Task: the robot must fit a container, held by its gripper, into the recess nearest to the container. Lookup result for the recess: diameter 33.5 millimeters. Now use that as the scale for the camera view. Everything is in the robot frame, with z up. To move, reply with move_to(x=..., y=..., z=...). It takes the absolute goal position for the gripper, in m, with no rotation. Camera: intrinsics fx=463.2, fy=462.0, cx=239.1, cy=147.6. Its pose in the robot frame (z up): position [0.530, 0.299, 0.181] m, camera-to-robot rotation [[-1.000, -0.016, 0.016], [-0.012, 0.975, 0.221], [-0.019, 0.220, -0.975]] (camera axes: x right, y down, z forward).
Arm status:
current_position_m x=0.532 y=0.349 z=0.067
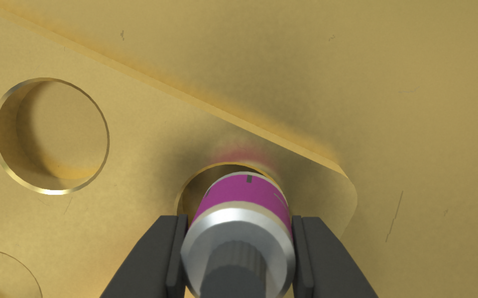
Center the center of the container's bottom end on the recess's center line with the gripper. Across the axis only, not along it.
move_to(x=0.536, y=0.352, z=0.067)
